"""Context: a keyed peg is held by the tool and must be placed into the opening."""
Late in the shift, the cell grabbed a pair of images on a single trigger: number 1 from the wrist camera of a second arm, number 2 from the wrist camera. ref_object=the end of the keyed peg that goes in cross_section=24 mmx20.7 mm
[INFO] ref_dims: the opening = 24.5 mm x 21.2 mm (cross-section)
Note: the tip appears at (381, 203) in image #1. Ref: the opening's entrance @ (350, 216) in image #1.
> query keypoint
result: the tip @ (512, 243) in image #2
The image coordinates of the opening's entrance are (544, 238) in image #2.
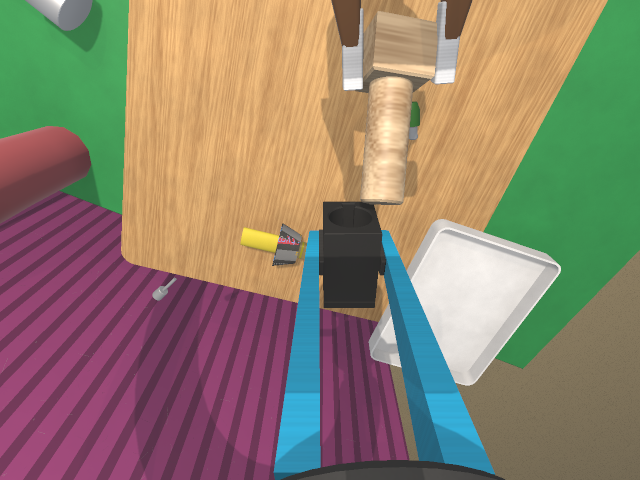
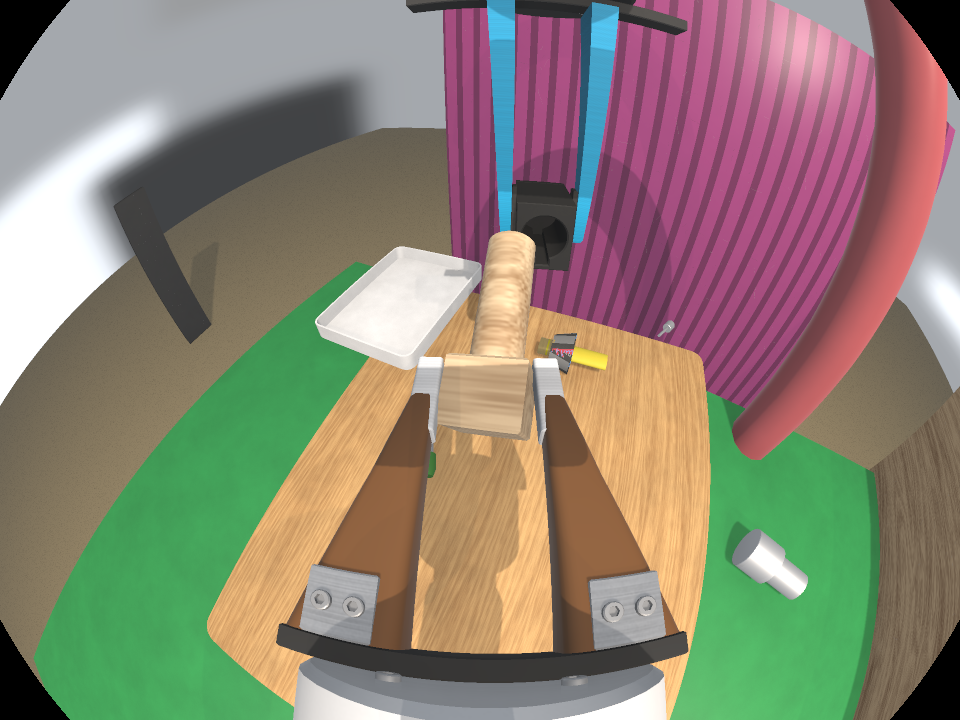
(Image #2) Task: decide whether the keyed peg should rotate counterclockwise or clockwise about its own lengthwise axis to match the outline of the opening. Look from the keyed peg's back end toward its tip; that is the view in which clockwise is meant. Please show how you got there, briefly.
Across its tip, its midline runs from (492, 243) to (532, 243)
Matched to the opening, that would run from (491, 241) to (533, 245)
So it's rolled about 10° counterclockwise
Answer: clockwise
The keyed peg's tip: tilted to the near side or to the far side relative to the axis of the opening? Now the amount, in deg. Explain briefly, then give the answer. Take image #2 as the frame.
If it were straight, the keyed peg would be seen about 24° from end-on
It's seen about 54° from end-on
Its back end leans 54 - 24 = 30° to the far side, so its tip points to the near side
Answer: 30° to the near side
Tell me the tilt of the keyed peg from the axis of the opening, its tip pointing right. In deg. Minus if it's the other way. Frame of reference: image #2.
+9
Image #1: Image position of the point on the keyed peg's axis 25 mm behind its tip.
(385, 151)
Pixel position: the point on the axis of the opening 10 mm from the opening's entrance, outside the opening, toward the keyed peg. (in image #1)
(351, 197)
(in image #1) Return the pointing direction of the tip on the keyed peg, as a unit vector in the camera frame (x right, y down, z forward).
[-0.08, 1.00, 0.03]
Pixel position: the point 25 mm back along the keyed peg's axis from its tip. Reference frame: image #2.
(505, 292)
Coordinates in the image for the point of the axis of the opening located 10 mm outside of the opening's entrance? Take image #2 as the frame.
(546, 247)
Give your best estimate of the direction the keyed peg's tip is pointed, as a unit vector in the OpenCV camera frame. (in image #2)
[0.15, -0.95, 0.28]
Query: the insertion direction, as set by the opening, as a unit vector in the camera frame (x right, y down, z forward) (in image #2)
[0.08, -0.68, 0.72]
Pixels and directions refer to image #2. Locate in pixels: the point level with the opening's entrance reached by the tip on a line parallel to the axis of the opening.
(512, 238)
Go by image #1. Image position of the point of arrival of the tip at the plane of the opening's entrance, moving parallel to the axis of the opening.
(380, 215)
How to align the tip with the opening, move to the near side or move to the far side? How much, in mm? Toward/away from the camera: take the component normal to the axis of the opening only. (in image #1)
3.0 mm to the near side
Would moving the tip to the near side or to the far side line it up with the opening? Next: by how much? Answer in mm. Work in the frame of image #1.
3.0 mm to the near side
